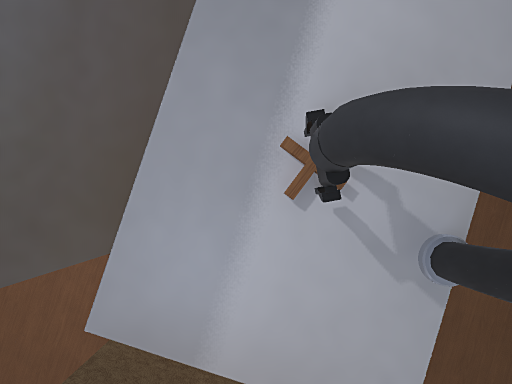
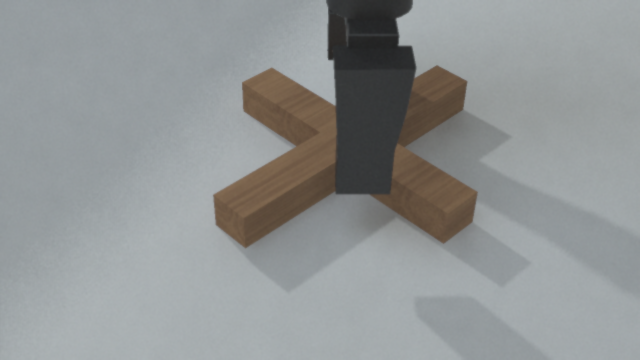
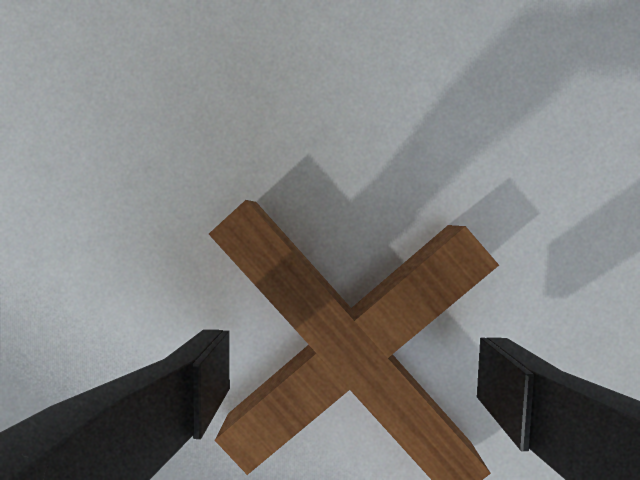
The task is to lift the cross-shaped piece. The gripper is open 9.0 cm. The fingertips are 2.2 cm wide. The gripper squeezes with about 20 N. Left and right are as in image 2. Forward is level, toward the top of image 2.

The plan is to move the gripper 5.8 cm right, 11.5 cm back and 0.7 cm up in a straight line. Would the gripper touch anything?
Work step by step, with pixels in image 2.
Path of the gripper's tip: (355, 114) to (531, 293)
Height above the table: 2.8 cm to 3.5 cm
Nothing is in the way.
Answer: No
